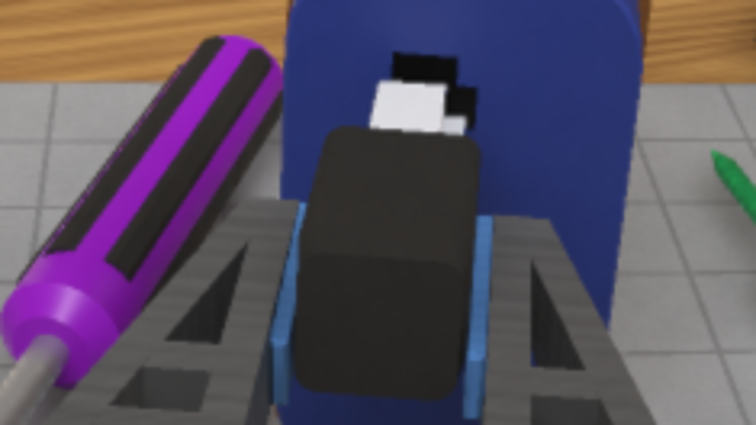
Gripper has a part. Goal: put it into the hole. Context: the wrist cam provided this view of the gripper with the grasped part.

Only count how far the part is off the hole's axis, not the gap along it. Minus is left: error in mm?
-0.9 mm
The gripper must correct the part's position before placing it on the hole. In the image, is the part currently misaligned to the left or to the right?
To the left
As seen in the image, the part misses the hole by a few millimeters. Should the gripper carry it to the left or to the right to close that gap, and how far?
To the right, 0.9 mm
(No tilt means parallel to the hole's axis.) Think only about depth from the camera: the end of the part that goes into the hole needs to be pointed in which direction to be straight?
Toward the camera
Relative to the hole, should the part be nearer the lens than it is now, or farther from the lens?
Nearer
